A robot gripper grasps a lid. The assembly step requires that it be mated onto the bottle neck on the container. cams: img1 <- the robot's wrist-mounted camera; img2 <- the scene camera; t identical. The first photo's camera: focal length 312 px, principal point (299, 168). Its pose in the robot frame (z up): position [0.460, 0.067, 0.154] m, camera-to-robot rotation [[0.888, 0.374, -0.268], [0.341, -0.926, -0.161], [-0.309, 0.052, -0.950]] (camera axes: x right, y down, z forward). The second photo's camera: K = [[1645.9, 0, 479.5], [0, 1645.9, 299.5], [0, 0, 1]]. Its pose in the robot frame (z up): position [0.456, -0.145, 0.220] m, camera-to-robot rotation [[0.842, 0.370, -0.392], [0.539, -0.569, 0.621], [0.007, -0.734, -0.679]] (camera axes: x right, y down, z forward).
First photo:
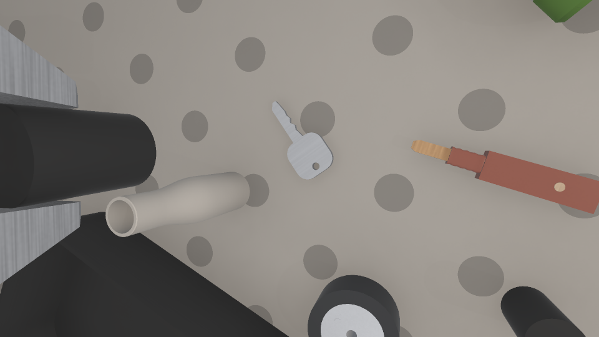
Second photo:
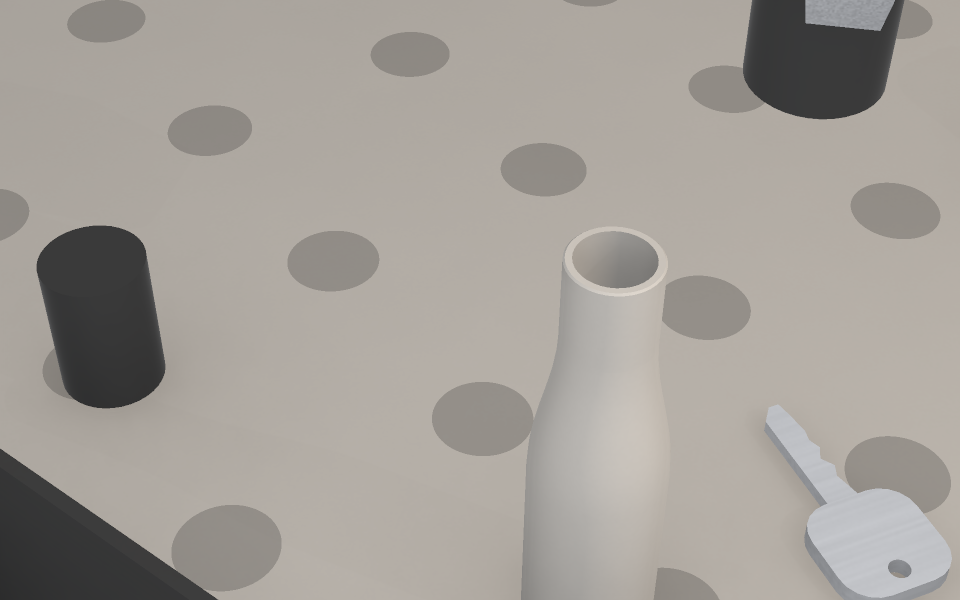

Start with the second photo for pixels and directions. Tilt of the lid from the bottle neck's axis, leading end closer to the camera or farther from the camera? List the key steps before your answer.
If it were straight, the lid would be seen about 56° from end-on
It's seen about 53° from end-on
Its rear end leans 56 - 53 = 3° closer to the camera, so its leading end points farther from the camera
So: farther
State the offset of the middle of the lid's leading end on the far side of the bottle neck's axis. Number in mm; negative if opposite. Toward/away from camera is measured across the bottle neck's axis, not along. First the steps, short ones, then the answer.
The second photo: leading end at (813, 75), bottle neck at (615, 259)
The first photo: leading end at (127, 150), bottle neck at (120, 216)
Let g be the gap along the axis, d the offset away from the second photo's camera, and s the offset to the right in the second photo
s ≈ 23.9 mm
In the second photo it looks 27.8 mm out along the axis: 0.75 g + 0.66 d - 0.05 s = 27.8
In the first photo it looks -17.3 mm across the axis (down is positive): -0.98 d + 0.22 s = -17.3
Solving: g = 18.4 mm, d = 23.0 mm
So: 23.0
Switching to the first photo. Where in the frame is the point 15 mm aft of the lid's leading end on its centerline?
(73, 153)
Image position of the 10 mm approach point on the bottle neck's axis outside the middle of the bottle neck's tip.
(94, 223)
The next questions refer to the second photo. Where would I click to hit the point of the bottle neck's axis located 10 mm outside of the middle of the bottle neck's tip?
(620, 203)
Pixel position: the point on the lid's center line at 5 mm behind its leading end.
(819, 46)
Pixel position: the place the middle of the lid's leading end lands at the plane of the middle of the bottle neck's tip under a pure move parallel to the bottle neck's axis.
(796, 177)
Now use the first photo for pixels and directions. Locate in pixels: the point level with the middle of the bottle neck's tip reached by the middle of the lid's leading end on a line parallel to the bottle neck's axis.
(173, 150)
